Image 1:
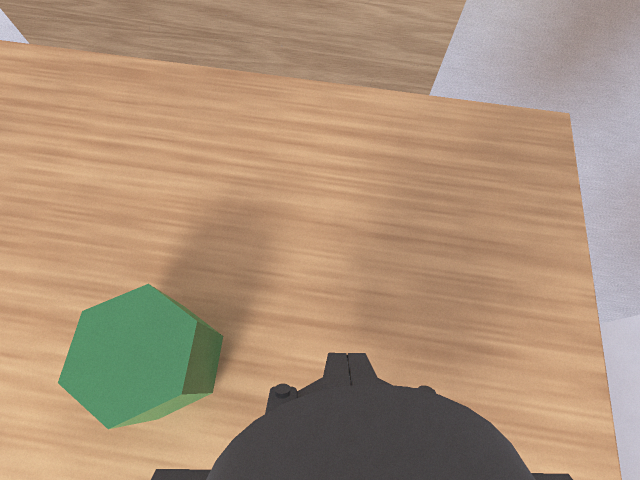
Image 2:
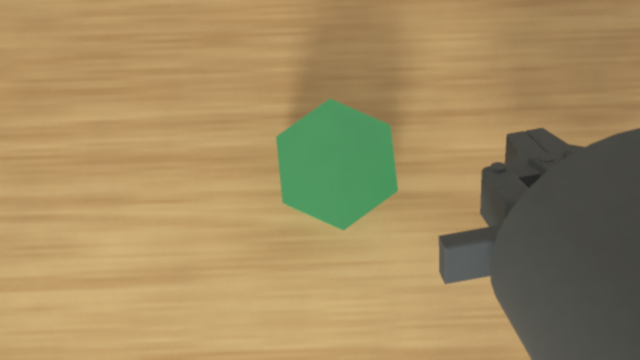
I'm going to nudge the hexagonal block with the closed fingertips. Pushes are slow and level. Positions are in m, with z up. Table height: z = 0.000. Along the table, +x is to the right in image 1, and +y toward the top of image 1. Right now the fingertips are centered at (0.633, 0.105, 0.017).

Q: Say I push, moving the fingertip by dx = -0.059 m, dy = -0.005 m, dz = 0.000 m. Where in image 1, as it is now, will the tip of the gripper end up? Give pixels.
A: (176, 386)

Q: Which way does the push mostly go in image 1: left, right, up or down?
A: left

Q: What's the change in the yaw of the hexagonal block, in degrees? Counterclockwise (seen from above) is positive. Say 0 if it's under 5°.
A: -39
